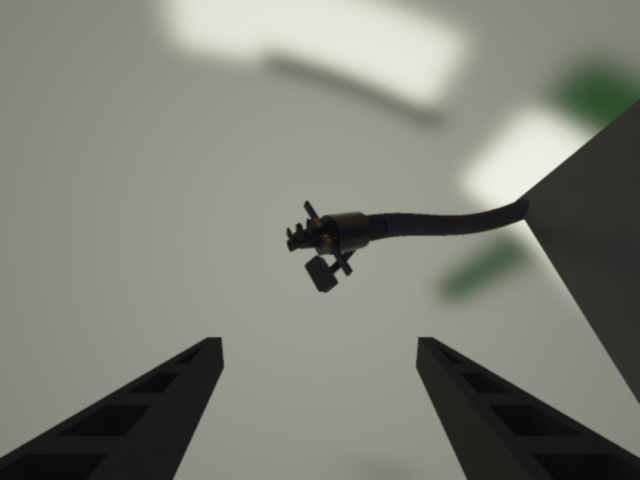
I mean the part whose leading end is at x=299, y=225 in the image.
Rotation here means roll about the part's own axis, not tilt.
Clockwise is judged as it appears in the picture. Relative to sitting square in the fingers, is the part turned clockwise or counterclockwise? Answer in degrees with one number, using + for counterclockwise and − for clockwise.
3
